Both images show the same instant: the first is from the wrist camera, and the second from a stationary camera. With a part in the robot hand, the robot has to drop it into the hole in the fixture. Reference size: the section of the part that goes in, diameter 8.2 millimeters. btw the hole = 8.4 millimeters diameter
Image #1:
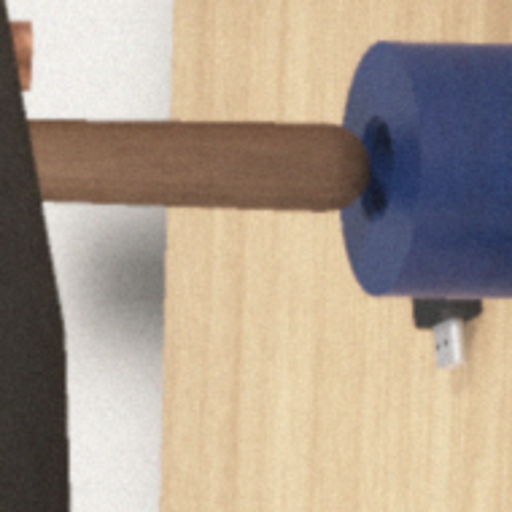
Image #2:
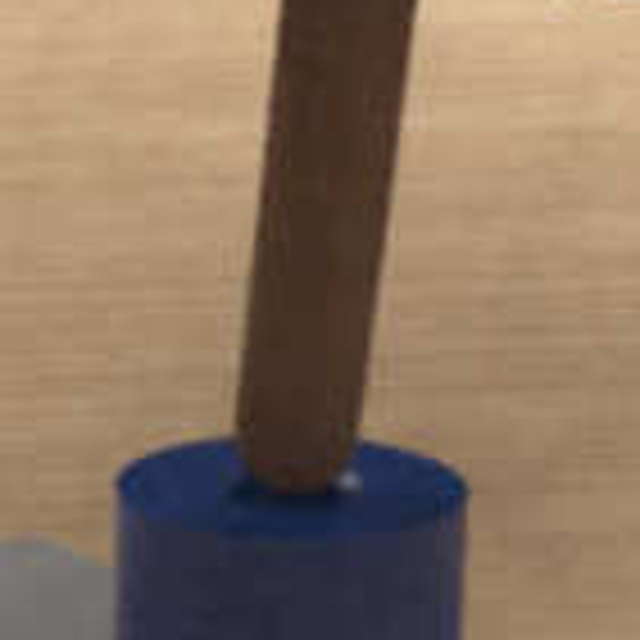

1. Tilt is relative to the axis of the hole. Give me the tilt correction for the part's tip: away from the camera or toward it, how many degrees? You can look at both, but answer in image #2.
Toward the camera, 21°

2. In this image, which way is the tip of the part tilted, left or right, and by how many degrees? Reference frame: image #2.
Left, 4 degrees
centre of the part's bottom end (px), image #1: (369, 168)
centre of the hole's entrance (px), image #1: (375, 169)
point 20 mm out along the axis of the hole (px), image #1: (154, 164)
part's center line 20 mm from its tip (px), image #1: (151, 163)
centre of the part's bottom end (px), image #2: (290, 478)
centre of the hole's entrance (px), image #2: (290, 485)
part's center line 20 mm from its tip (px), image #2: (320, 230)
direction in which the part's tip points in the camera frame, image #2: [0.01, 0.76, 0.65]
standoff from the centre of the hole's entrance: 0.5 mm
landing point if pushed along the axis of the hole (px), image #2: (290, 485)
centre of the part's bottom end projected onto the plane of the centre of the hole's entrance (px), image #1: (375, 168)
